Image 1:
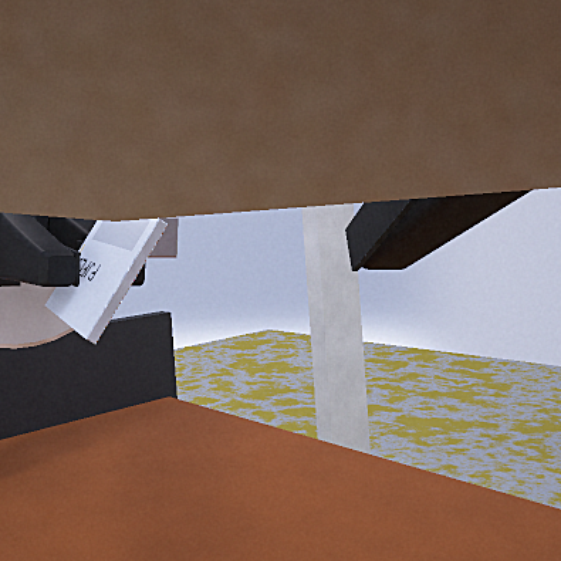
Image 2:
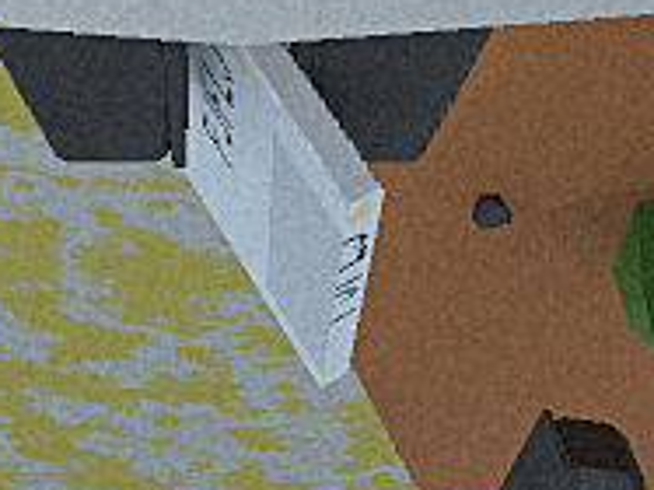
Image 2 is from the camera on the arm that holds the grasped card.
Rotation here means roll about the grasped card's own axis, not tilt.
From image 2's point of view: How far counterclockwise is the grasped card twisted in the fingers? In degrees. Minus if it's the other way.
31
